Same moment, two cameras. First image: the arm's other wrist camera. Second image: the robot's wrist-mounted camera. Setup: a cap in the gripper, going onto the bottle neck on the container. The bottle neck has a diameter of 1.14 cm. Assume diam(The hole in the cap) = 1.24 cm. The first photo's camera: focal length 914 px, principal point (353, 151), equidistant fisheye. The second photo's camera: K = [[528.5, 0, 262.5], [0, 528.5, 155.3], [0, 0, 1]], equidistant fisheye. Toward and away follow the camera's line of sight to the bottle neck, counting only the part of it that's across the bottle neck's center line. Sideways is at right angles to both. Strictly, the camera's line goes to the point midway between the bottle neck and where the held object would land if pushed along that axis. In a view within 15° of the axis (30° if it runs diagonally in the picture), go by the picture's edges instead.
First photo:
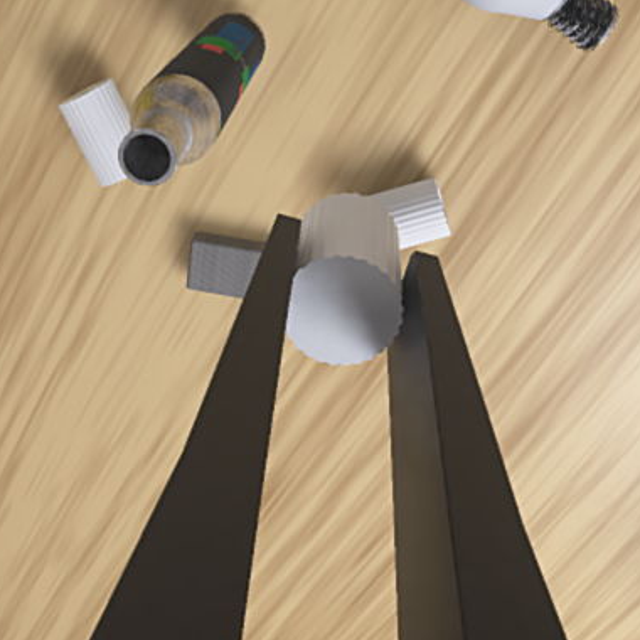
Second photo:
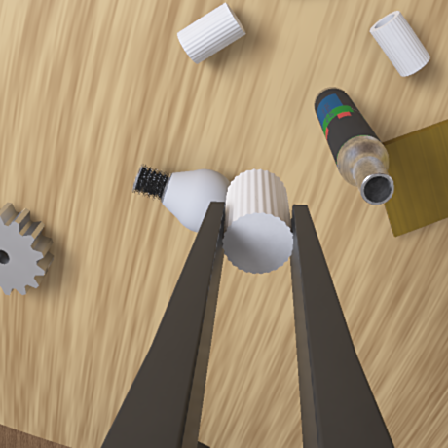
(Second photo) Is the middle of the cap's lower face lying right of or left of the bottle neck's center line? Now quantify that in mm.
Left, 37 mm
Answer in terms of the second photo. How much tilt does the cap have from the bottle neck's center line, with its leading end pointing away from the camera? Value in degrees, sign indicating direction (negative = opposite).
-1
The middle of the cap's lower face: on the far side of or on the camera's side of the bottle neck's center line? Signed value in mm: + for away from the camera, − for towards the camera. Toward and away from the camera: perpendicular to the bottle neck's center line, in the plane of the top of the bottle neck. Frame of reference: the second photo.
-13
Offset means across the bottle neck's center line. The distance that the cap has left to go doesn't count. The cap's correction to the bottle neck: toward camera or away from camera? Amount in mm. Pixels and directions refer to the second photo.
Away from camera, 13 mm.
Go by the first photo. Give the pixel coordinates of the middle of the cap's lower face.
(347, 241)
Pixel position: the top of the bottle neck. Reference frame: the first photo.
(146, 158)
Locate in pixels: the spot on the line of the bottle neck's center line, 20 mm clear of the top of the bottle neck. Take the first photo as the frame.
(118, 195)
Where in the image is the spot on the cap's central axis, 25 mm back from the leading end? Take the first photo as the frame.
(342, 303)
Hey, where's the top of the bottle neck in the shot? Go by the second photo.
(377, 189)
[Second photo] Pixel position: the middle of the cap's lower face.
(256, 196)
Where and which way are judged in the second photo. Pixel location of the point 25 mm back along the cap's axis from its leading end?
(258, 238)
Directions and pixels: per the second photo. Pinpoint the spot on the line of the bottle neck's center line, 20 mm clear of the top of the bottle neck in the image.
(391, 216)
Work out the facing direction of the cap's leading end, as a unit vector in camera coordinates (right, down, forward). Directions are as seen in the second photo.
[-0.02, -0.36, 0.93]
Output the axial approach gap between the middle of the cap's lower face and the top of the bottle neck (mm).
10 mm
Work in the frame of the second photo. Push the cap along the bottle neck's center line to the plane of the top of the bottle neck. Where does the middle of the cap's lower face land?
(256, 184)
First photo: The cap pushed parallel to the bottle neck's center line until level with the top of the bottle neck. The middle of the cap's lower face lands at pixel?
(349, 220)
